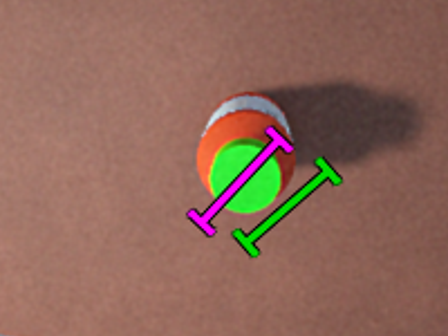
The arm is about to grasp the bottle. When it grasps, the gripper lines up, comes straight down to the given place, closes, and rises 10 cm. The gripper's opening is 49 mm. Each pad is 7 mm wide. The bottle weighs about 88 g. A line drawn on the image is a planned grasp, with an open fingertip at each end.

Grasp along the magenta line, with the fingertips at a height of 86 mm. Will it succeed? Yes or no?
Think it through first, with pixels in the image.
Open fingertips: [201, 222] and [279, 139]
Way in: clear.
The fingers overlap it by 9 mm from their tips.
Width at the pads: 27 mm
Once gripped, the pads press on it head-on.
Weight: about 88 g
Center of mass: [247, 147], 2 mm horizontally from the middle of where it's gripped
The pads can hold that.
Answer: Yes
